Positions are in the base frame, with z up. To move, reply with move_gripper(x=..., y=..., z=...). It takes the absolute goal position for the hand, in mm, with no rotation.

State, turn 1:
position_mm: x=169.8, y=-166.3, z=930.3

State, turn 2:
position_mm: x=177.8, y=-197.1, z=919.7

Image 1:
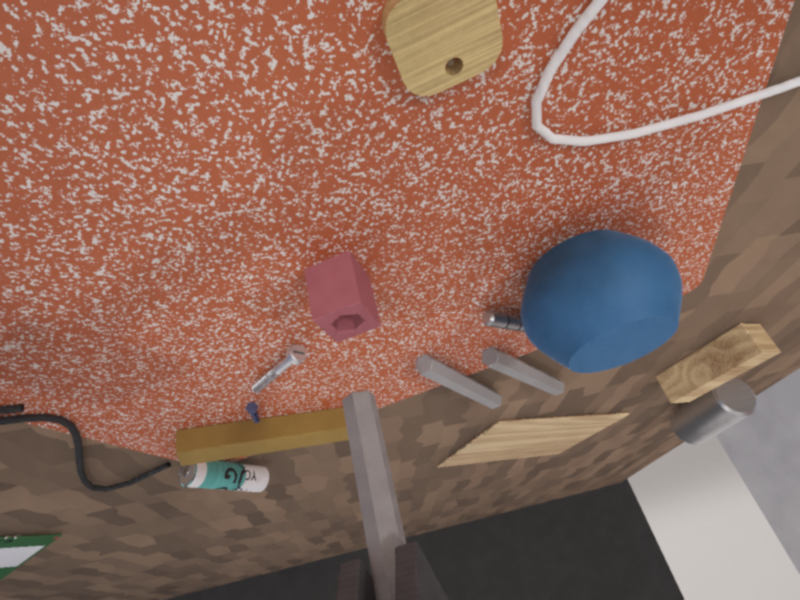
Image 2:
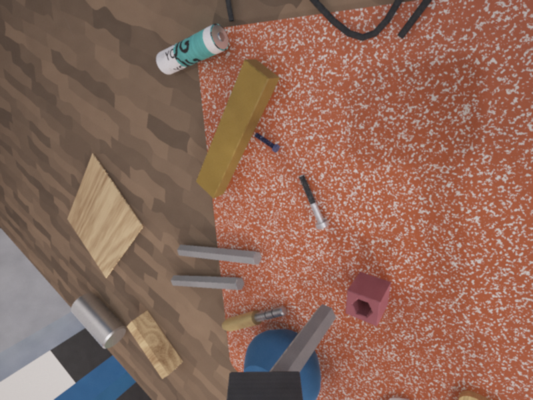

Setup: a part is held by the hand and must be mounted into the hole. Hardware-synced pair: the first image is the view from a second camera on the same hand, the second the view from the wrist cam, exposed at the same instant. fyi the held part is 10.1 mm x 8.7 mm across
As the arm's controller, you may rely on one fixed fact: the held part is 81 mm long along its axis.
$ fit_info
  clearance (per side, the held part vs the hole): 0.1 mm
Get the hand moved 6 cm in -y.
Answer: move_gripper(x=177.8, y=-257.1, z=919.7)
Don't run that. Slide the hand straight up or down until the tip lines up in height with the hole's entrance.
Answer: move_gripper(x=177.8, y=-197.1, z=901.5)
